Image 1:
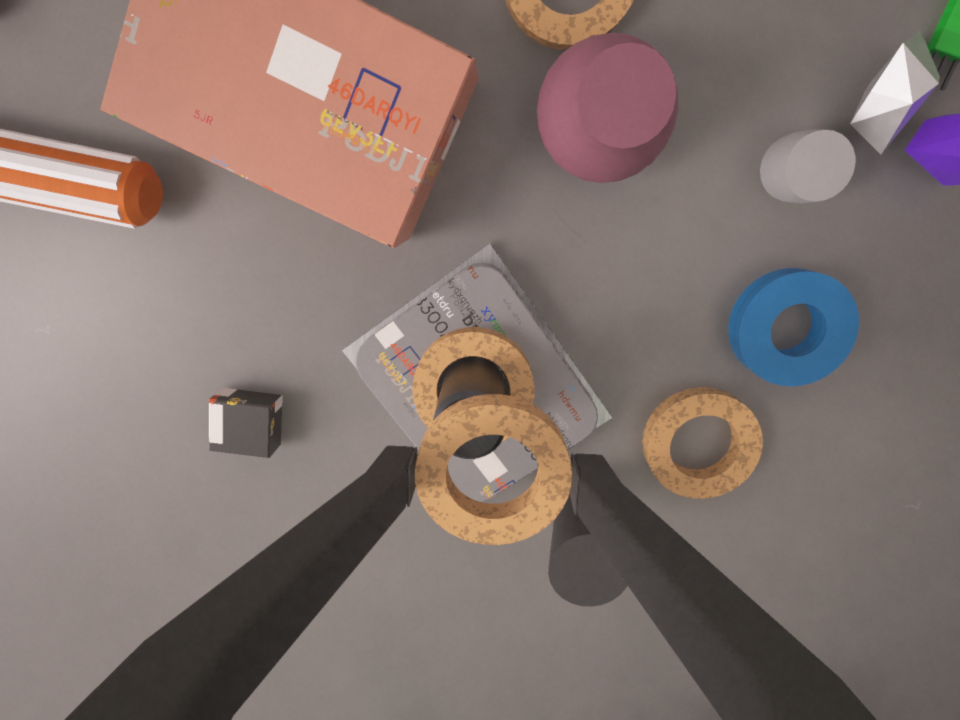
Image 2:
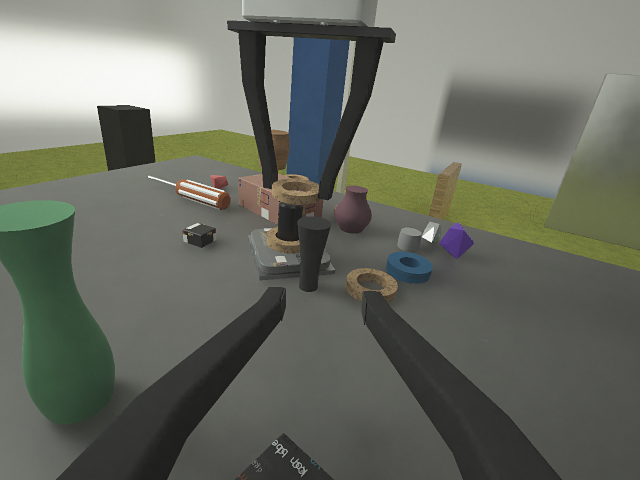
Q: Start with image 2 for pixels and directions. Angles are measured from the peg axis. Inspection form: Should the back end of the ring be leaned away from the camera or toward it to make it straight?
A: The back end should be leaned 2° away from the camera.
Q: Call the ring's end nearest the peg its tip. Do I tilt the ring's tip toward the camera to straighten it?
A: Yes.
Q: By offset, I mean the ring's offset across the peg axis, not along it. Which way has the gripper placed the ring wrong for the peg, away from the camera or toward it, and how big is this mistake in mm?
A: Toward the camera, 8.8 mm.
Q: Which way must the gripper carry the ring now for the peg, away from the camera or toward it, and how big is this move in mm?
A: Away from the camera, 8.8 mm.
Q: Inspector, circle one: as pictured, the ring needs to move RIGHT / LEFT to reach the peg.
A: Left
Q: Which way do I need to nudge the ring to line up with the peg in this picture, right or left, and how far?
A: Left, 4.2 mm
